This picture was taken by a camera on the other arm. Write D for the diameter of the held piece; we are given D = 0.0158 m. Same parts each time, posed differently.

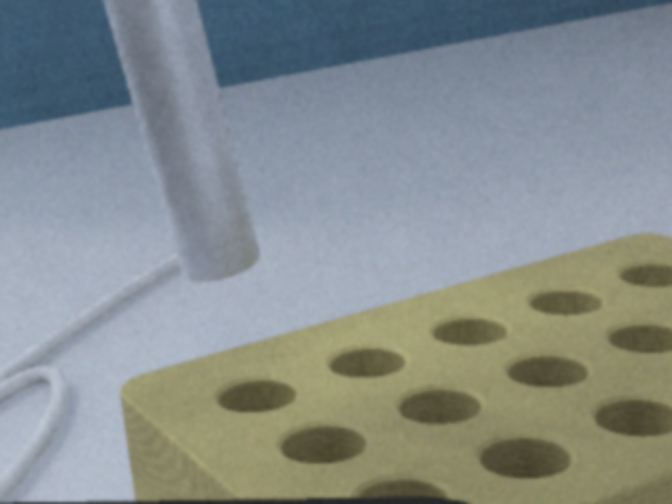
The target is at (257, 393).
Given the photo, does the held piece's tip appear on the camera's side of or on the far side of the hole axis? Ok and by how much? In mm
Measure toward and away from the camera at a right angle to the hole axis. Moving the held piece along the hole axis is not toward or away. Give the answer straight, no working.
far side, 1 mm
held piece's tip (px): (221, 263)
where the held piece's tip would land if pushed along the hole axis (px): (233, 392)

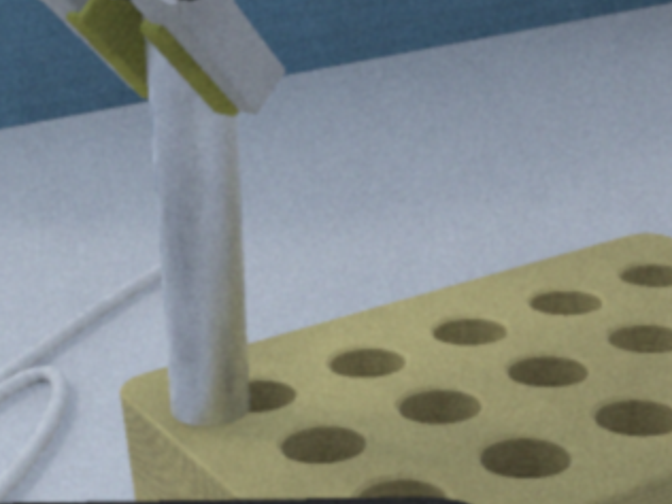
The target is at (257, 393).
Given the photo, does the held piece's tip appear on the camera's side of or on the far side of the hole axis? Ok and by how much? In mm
camera's side, 7 mm
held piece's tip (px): (210, 408)
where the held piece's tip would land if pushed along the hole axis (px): (211, 413)

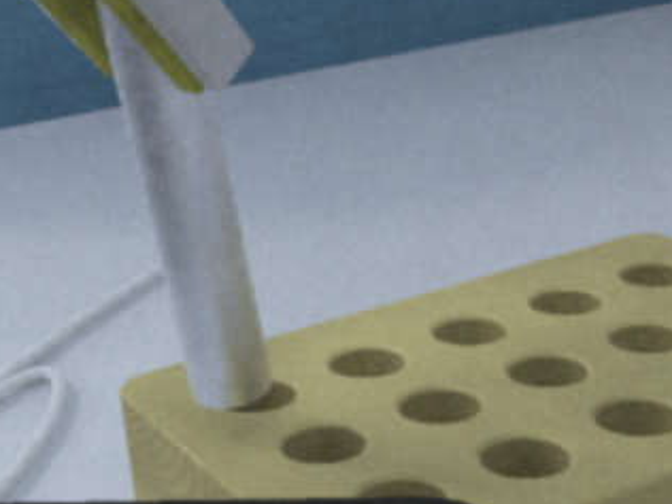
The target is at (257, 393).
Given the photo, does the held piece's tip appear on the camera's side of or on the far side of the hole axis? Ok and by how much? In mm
camera's side, 12 mm
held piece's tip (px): (232, 387)
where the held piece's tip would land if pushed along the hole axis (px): (235, 422)

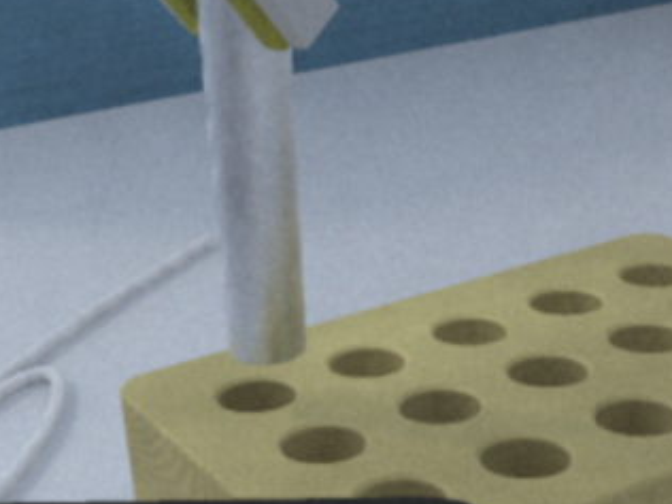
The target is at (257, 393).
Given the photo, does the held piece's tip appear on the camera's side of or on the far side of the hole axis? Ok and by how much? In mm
camera's side, 2 mm
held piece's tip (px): (267, 346)
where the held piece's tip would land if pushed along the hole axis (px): (271, 396)

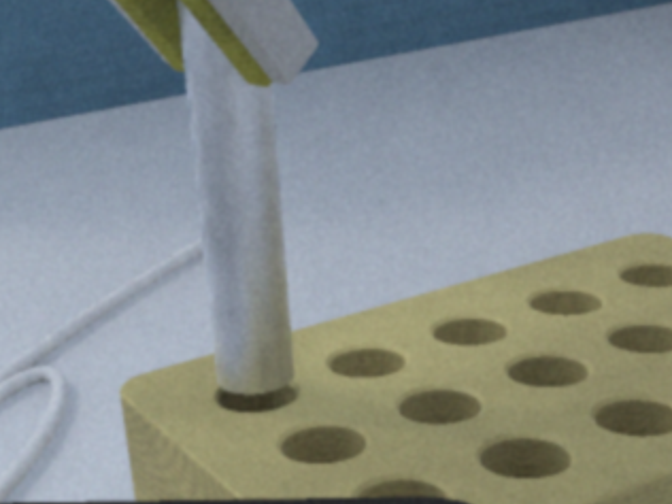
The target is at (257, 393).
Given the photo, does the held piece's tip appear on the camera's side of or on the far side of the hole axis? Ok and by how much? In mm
0 mm
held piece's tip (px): (255, 377)
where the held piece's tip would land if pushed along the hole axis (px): (257, 393)

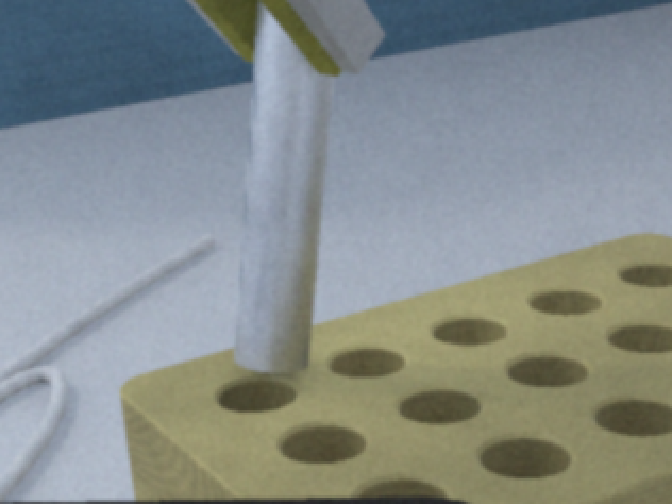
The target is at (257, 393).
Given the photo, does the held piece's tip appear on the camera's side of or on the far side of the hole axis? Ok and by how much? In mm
far side, 10 mm
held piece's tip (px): (271, 361)
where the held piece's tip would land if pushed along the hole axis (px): (272, 372)

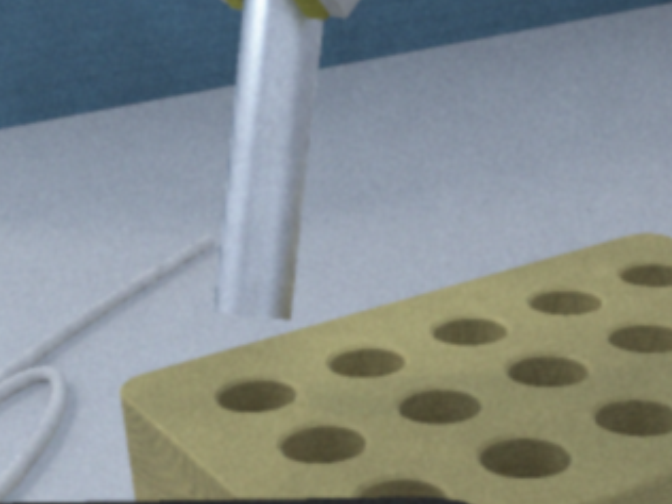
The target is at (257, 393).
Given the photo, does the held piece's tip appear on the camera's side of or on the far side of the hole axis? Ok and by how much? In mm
far side, 2 mm
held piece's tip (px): (251, 316)
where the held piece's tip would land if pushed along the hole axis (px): (258, 388)

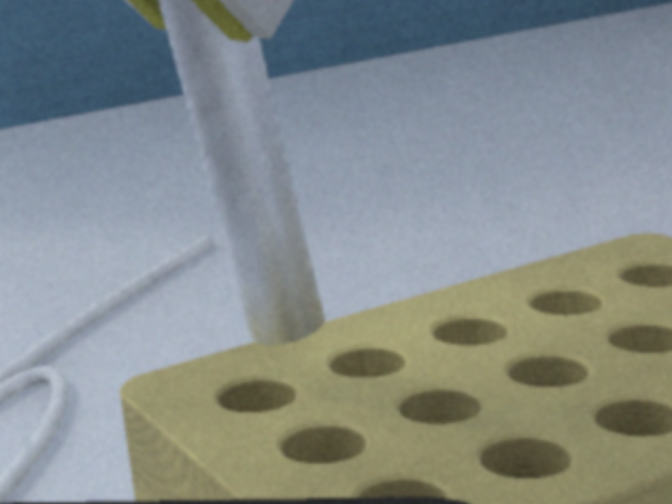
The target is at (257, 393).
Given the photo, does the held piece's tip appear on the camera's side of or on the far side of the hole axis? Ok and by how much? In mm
far side, 6 mm
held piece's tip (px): (287, 326)
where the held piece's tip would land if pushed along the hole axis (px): (291, 379)
